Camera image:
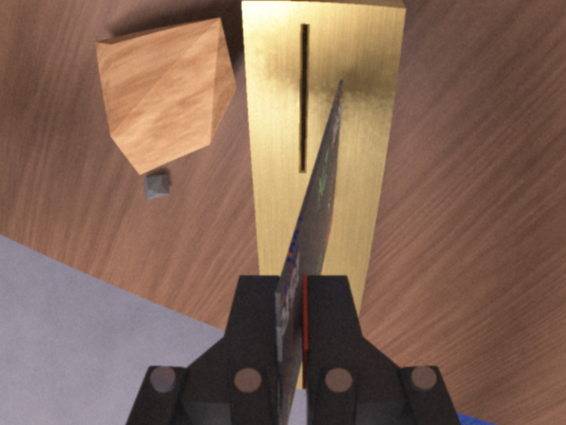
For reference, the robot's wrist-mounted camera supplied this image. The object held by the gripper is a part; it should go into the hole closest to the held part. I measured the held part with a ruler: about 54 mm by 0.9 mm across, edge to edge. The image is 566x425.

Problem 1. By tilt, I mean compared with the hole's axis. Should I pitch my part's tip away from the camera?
No.

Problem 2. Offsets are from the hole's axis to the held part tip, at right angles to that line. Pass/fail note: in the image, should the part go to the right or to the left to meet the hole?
To the left

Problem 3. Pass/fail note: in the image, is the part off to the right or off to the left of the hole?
Off to the right

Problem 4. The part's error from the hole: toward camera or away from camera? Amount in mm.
Away from camera, 13.7 mm.

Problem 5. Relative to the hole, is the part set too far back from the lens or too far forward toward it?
Too far back from the lens, 13.7 mm.

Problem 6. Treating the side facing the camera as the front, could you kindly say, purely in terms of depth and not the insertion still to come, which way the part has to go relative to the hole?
Toward the front

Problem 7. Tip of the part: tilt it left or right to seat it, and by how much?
Left by 7°

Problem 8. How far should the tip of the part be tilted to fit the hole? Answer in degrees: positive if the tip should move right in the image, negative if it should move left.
-7°
